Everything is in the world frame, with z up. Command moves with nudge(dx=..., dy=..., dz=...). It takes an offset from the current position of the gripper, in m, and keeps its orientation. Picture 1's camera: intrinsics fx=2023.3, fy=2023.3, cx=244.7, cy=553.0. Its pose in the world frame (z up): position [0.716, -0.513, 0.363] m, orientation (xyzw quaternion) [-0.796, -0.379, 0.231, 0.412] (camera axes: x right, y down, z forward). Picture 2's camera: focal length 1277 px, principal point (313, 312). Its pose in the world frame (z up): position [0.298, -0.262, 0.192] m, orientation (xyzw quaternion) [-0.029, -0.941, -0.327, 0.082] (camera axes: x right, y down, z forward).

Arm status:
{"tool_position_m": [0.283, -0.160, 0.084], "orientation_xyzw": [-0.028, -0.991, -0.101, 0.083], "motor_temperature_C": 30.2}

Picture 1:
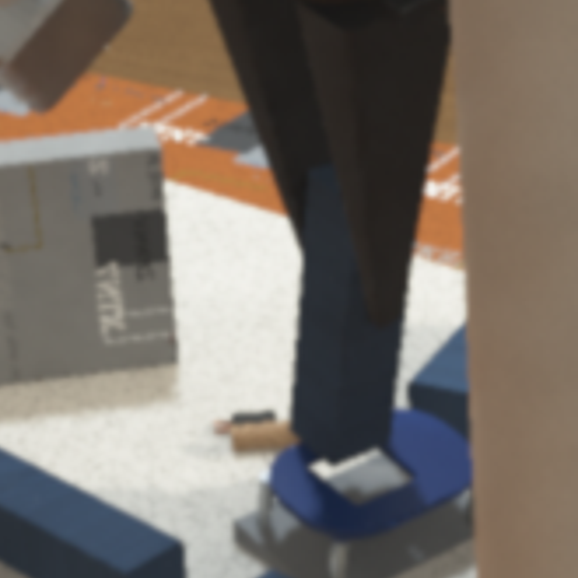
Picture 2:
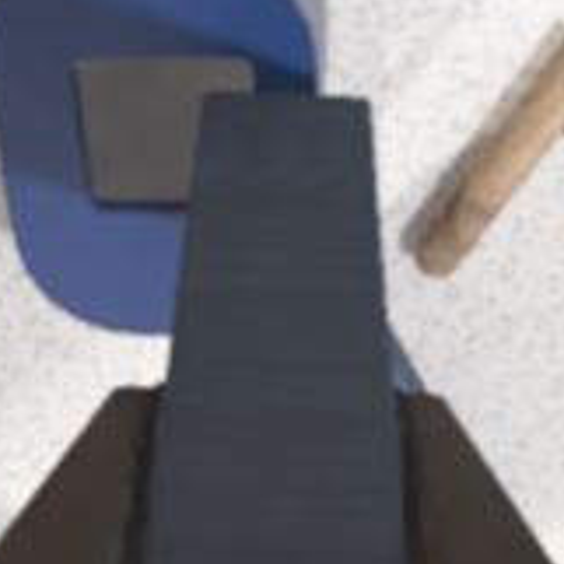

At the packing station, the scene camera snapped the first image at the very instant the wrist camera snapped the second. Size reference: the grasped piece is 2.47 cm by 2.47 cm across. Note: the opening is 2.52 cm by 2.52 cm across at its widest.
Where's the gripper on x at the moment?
0.283
